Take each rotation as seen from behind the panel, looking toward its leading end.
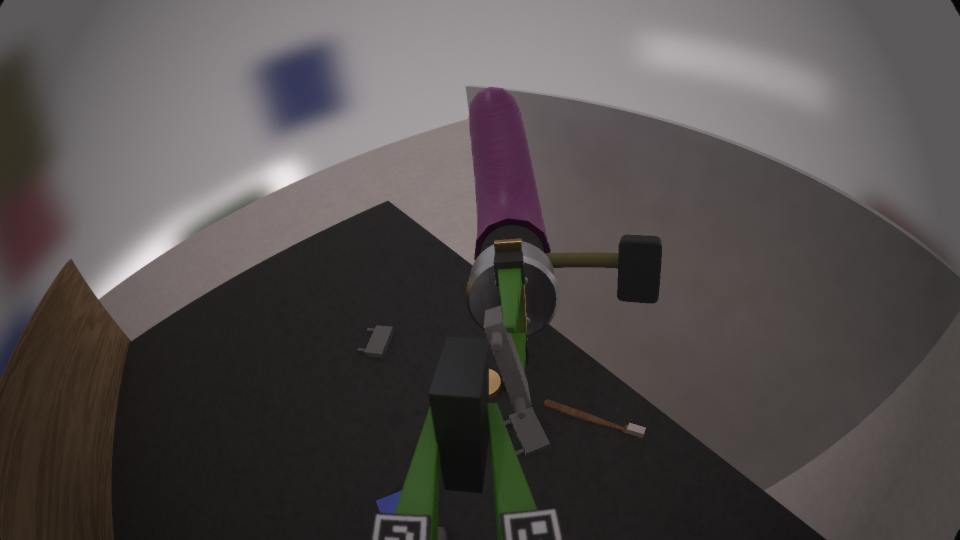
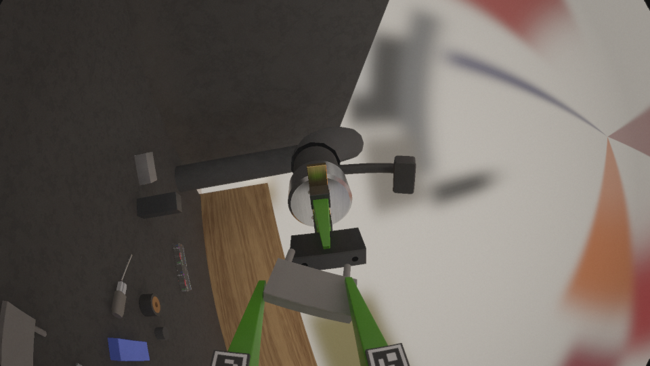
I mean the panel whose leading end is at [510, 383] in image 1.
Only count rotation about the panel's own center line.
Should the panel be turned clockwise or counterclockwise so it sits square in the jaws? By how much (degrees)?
Counterclockwise, 13 deg
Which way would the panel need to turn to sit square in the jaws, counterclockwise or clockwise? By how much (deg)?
Counterclockwise, 13 deg
